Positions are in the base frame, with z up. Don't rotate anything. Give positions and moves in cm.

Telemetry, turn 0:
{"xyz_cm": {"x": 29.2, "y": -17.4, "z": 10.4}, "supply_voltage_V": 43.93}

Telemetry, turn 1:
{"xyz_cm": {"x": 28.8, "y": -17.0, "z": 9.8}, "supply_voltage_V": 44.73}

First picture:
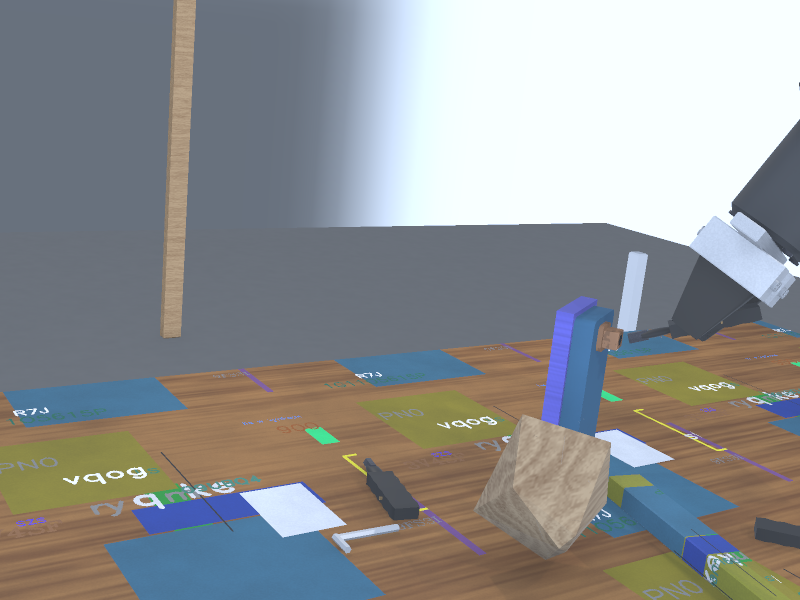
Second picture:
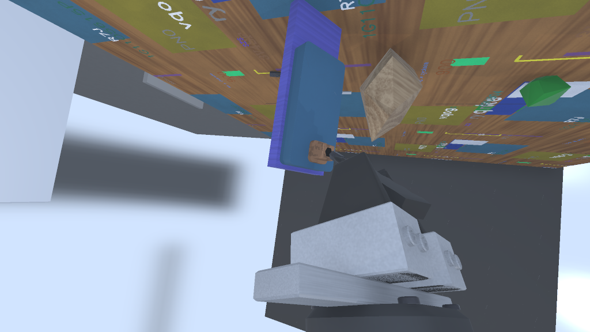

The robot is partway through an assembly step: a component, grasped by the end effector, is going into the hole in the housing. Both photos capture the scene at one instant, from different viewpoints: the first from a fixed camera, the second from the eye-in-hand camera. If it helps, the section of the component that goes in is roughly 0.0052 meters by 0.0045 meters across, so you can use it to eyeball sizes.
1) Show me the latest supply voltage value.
44.73 V
